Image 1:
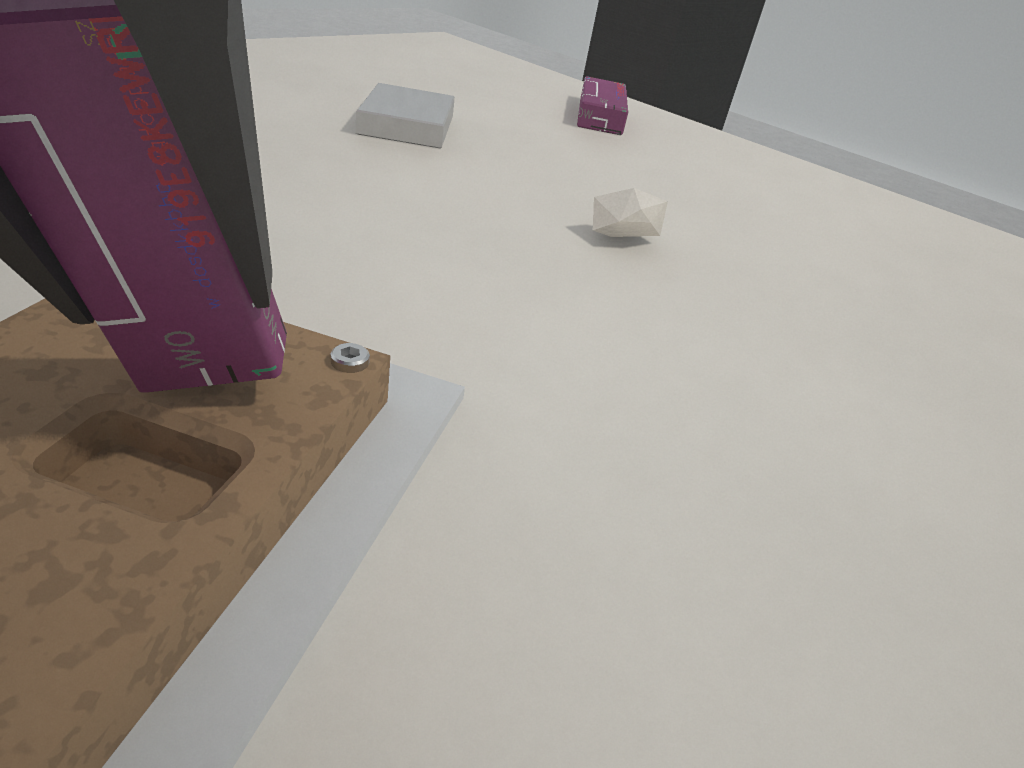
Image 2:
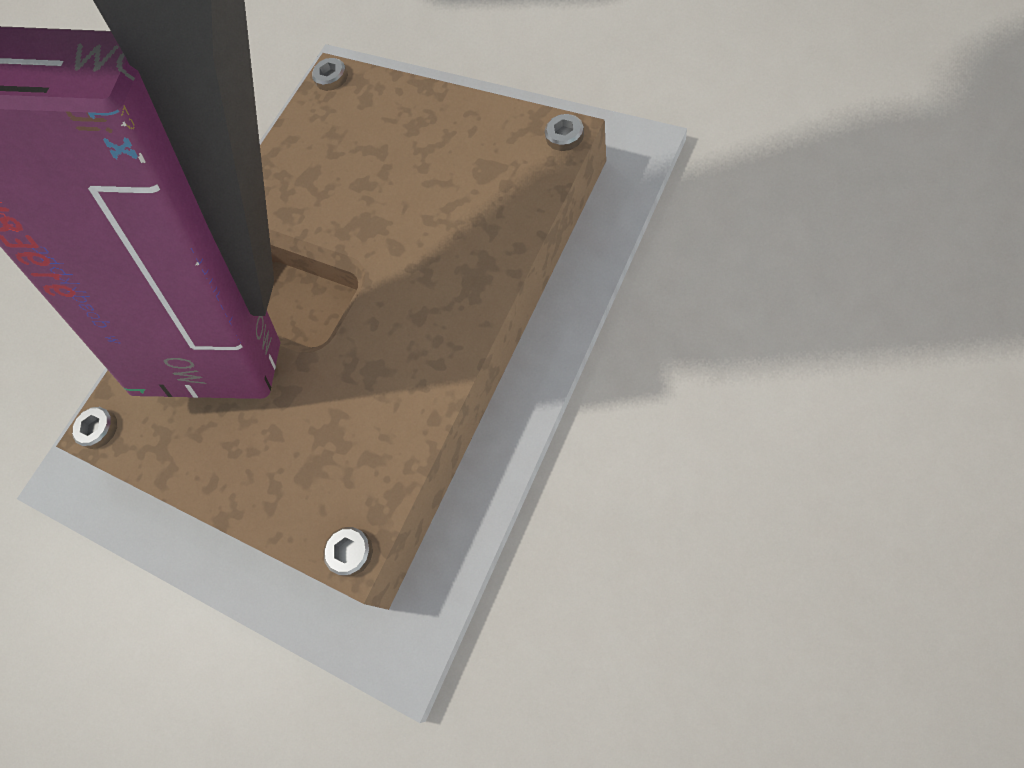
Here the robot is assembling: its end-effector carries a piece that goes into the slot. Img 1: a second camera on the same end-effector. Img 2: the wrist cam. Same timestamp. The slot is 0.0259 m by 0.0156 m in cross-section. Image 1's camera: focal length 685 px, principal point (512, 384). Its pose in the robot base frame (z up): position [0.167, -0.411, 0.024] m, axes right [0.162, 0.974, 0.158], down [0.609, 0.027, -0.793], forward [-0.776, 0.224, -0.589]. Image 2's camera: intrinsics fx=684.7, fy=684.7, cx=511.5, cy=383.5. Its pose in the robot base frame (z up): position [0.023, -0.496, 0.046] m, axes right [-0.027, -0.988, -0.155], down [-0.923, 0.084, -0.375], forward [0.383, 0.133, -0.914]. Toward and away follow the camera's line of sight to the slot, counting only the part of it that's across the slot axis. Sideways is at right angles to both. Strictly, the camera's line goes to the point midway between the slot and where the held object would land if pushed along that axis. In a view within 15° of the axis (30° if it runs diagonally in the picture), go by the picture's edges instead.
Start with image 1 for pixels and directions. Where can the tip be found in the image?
(216, 363)
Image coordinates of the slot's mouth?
(138, 451)
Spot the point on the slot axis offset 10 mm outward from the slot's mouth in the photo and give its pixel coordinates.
(126, 398)
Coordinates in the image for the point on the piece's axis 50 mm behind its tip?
(65, 43)
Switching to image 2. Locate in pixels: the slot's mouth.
(278, 286)
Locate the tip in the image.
(207, 368)
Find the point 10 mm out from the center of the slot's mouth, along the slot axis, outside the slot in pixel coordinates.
(249, 255)
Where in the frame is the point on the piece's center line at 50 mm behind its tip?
(41, 104)
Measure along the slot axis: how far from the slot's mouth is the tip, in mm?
4.2 mm
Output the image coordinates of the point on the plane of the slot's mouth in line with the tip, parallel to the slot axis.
(221, 378)
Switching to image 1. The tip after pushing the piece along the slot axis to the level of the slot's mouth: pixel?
(219, 383)
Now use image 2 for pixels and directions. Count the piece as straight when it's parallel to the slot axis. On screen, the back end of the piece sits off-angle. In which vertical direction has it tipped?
Up
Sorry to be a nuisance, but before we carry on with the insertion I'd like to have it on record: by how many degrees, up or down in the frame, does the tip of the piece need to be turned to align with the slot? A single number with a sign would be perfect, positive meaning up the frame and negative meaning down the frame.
+14°
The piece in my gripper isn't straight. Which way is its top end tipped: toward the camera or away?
Toward the camera.
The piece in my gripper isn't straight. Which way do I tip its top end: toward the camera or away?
Away from the camera.
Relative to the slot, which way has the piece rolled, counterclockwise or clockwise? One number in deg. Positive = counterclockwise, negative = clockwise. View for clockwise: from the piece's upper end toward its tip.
25
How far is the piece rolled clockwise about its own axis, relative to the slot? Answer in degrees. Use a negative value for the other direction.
-25
